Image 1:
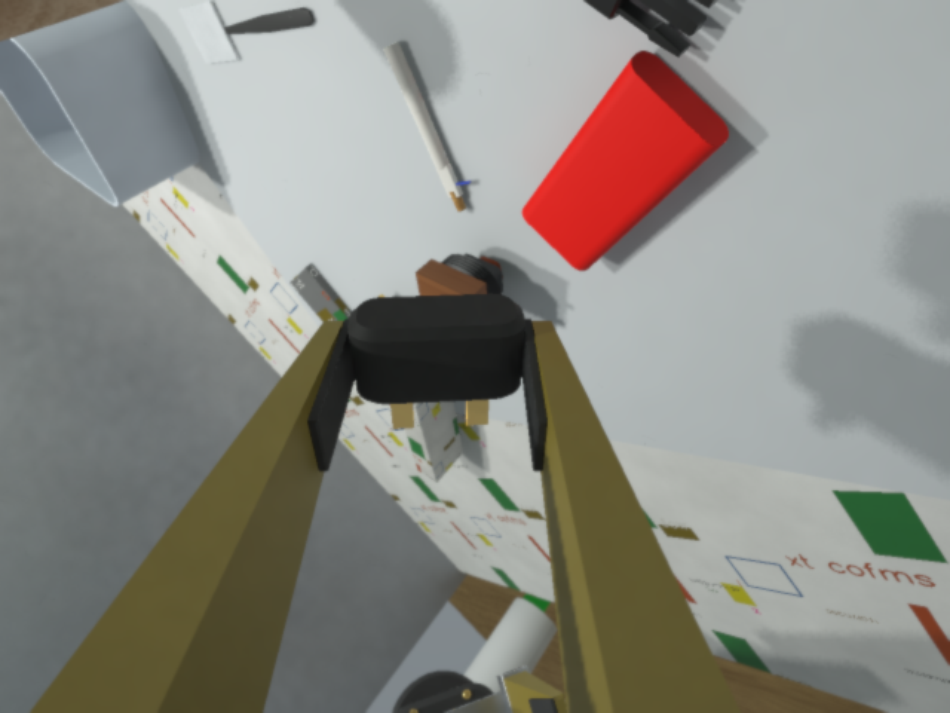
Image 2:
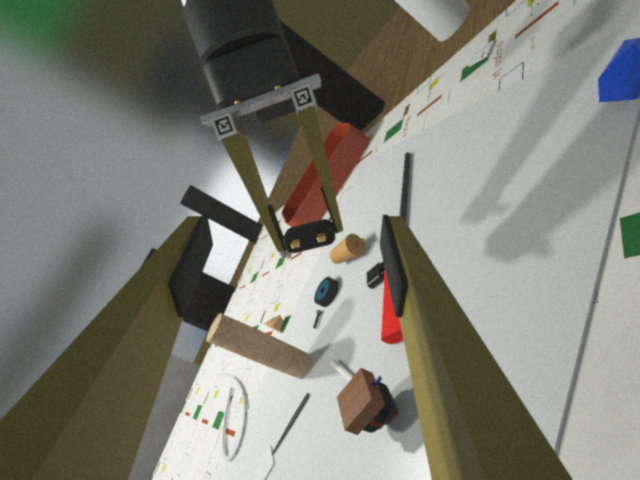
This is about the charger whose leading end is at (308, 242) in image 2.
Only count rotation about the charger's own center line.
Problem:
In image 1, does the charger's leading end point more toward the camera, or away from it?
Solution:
away

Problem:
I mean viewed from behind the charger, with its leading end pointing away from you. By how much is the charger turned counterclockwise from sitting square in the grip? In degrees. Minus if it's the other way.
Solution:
5

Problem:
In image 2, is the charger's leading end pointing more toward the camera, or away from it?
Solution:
toward
